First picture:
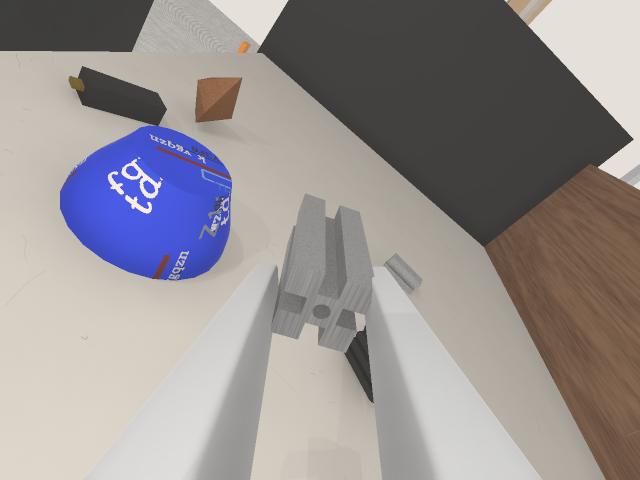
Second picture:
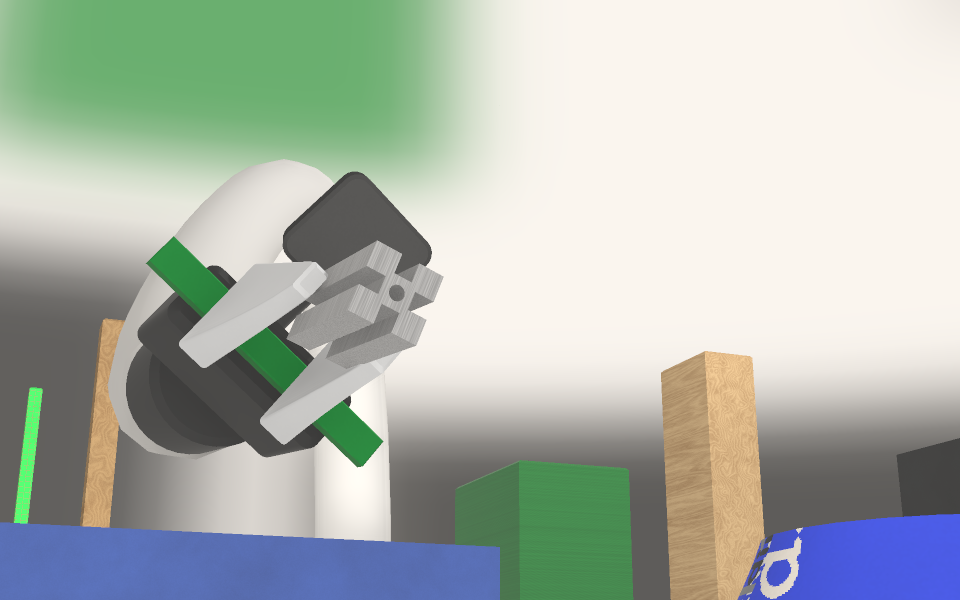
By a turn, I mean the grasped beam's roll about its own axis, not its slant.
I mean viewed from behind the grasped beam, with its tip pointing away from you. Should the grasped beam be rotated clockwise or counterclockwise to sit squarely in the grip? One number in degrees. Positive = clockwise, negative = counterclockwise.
-18.4
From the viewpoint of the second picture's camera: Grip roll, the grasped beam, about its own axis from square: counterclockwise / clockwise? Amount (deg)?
18.4 degrees counterclockwise
